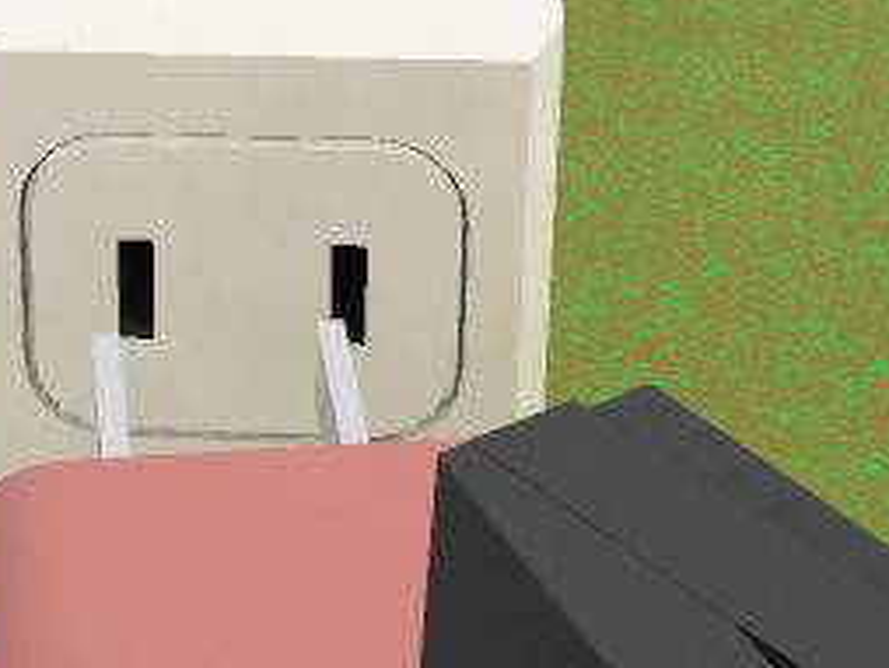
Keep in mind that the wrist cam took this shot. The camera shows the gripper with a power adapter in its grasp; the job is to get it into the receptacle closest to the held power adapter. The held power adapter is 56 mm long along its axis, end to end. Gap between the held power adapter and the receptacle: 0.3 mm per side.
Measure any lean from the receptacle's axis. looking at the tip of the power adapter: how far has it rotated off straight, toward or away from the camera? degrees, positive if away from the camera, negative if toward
-7.3°
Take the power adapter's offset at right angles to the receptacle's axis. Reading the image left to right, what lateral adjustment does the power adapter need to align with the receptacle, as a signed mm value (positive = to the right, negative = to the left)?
+1 mm
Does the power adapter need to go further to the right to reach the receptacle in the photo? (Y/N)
Y
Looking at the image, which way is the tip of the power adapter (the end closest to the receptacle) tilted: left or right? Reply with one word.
left
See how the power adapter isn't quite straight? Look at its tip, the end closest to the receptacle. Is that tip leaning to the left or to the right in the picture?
Left
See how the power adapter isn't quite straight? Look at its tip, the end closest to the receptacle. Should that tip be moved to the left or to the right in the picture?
Right
